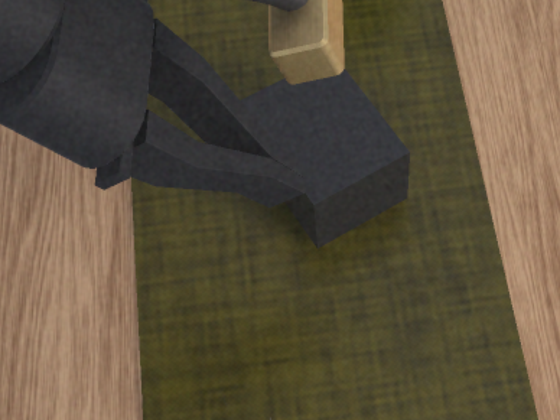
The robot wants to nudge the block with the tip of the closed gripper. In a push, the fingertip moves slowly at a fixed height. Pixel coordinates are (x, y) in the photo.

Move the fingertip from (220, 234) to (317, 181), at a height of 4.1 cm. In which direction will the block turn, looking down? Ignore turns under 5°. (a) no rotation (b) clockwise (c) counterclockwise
c
